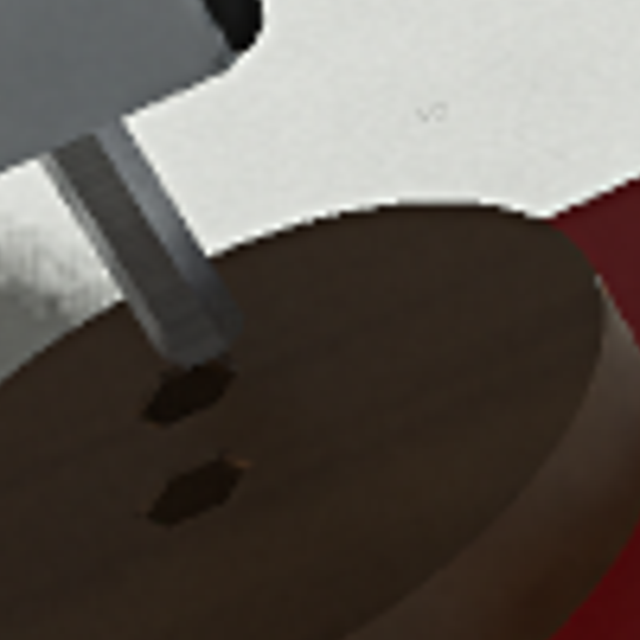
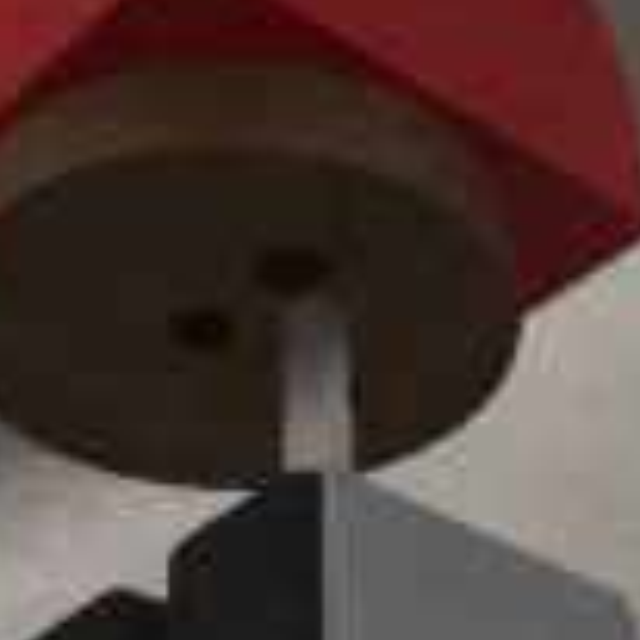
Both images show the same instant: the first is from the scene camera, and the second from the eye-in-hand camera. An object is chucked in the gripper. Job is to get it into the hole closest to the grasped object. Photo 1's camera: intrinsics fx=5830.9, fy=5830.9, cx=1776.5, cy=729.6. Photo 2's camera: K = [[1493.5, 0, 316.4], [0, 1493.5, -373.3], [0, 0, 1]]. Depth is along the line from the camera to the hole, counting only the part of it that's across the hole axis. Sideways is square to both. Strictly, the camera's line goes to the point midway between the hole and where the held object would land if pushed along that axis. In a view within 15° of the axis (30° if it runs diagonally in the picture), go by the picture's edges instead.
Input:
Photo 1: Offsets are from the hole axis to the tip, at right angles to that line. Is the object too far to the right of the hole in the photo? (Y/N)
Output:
Y

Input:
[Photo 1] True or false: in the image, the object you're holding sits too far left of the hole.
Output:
False

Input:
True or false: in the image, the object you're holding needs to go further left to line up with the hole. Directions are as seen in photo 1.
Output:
True
